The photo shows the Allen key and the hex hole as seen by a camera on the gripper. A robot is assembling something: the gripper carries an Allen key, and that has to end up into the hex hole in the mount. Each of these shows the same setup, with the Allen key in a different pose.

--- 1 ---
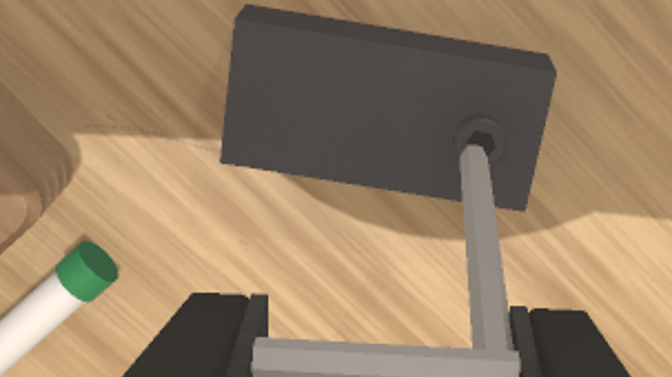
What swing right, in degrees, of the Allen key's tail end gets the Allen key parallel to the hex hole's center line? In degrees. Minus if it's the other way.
+1
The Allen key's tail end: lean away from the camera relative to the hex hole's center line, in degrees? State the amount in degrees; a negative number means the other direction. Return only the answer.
0
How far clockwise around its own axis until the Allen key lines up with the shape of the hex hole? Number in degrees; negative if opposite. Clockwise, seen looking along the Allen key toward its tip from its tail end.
+7
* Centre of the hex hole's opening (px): (480, 145)
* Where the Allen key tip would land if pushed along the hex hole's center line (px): (471, 145)

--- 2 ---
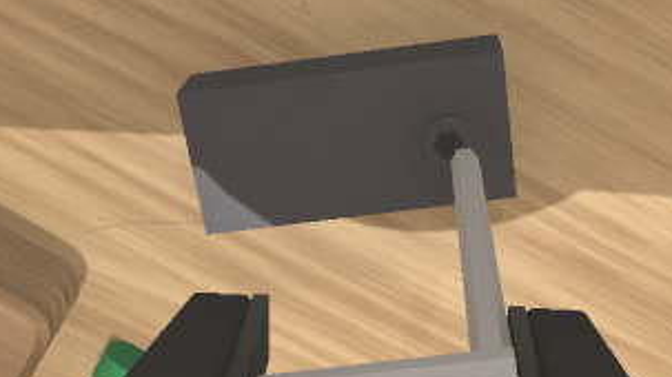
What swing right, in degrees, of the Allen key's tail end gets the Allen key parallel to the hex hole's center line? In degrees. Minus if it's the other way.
0
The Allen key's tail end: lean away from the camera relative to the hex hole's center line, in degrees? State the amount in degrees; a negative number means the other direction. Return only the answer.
0
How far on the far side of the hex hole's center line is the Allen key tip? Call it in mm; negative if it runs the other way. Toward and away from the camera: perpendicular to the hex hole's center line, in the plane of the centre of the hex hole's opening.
+2.3
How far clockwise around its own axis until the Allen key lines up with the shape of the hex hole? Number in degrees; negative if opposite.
0
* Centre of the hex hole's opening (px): (448, 145)
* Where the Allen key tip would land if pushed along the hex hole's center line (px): (464, 156)

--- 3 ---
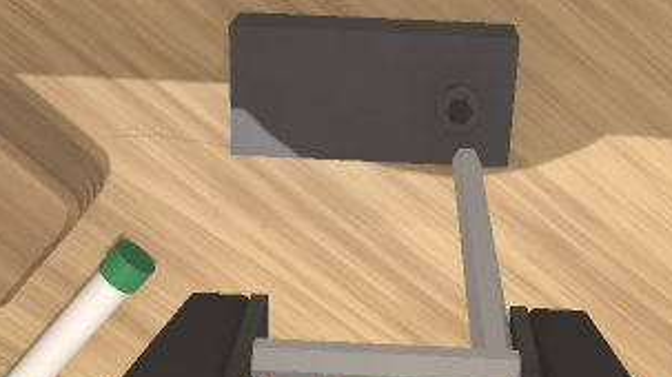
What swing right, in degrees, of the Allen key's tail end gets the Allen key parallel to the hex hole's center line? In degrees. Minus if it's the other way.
0
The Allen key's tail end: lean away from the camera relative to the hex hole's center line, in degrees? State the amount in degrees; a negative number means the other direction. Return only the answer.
0
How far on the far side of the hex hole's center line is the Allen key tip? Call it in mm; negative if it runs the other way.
0.0
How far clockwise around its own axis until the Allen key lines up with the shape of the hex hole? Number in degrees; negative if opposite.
0
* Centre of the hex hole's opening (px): (459, 111)
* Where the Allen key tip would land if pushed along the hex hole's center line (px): (459, 111)
